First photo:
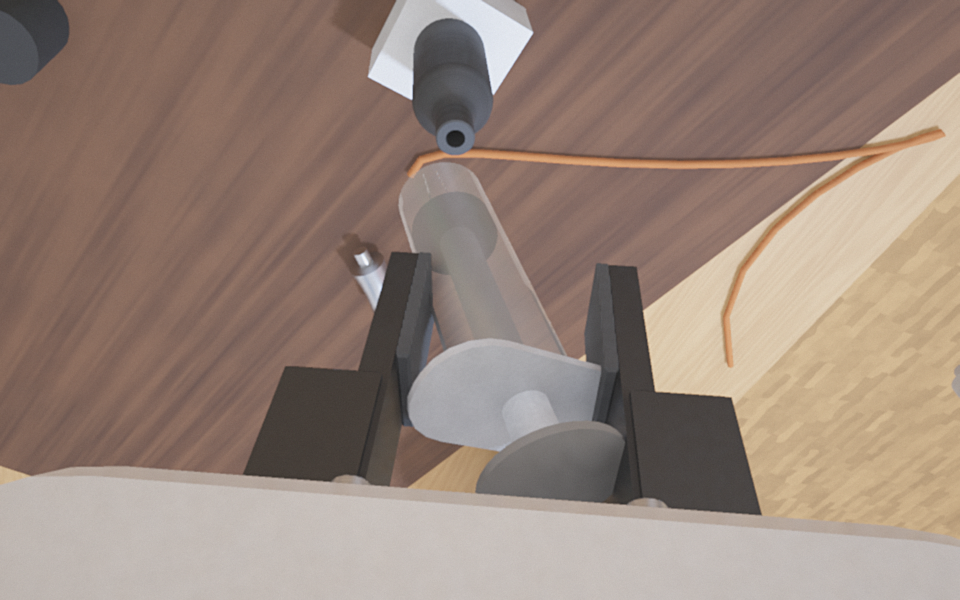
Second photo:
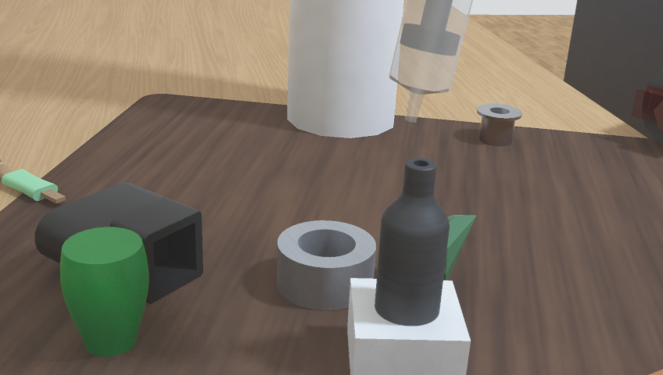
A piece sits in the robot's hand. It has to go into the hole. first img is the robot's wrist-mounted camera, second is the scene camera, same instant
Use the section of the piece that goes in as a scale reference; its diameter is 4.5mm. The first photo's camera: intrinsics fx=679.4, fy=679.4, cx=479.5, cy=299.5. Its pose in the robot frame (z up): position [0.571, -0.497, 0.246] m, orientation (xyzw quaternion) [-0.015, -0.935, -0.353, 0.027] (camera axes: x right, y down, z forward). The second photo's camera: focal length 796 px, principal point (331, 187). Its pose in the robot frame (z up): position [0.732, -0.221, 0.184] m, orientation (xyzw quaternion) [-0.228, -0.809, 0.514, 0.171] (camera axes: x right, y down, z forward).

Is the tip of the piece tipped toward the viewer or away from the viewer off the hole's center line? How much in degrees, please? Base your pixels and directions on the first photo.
away, 1 degree

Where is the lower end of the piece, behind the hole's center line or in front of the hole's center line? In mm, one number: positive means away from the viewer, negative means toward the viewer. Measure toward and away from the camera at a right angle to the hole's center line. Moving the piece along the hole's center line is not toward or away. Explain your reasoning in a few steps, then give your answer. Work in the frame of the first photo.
The first photo: tip at (430, 174), hole at (455, 138)
The second photo: tip at (410, 120), hole at (421, 163)
Let g be the gap along the axis, d the offset away from the first photo's camera, and s the offset to the right in the first photo
s ≈ -6.8 mm
In the first photo it looks 8.2 mm out along the axis: 0.47 g + 0.88 d + 0.03 s = 8.2
In the second photo it looks 13.4 mm out along the axis: 0.93 g - 0.29 d + 0.25 s = 13.4
Solving: g = 16.5 mm, d = 0.8 mm
=> 0.8

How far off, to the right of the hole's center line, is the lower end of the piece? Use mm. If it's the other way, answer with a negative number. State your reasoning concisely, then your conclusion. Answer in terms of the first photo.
Tip at (430, 174), hole at (455, 138)
Gap along the axis ≈ 16.5 mm
Pushed straight in, it lands at (429, 142)
Its miss has a component of 25.7 px to the left
Scale that way ≈ 3.75 px/mm
Offset = 25.7 / 3.75 = 6.9 mm
=> -6.9
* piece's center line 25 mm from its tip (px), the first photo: (453, 230)
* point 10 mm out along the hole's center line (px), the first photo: (456, 157)
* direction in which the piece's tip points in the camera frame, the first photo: [-0.26, -0.63, 0.73]
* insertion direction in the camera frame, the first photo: [-0.06, -0.66, 0.75]
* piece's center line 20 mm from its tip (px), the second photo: (425, 60)
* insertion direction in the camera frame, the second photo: [-0.04, 0.91, 0.41]
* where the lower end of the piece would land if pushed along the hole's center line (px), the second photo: (406, 167)
